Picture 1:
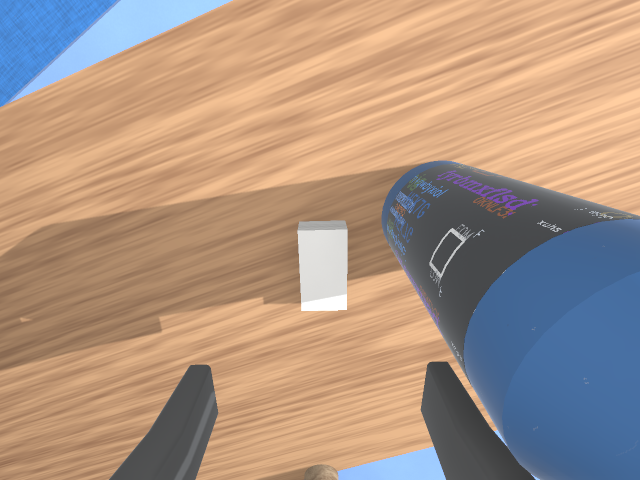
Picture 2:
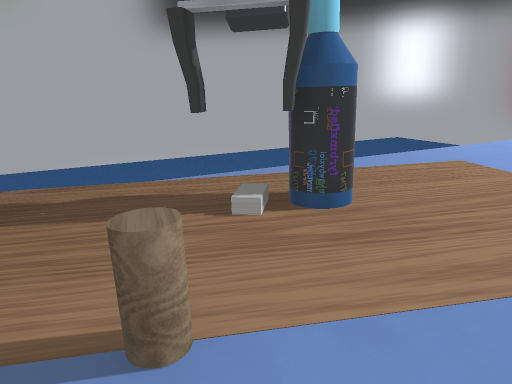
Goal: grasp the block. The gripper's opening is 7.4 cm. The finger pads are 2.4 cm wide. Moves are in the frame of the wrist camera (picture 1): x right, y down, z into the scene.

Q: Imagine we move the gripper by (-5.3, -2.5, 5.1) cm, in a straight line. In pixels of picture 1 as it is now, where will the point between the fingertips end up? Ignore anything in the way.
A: (217, 293)

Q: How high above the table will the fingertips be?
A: 3.4 cm

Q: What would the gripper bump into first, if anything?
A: Nothing

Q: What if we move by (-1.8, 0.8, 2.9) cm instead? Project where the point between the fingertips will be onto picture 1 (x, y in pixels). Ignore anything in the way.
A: (280, 375)

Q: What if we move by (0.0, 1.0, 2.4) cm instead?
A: (319, 387)
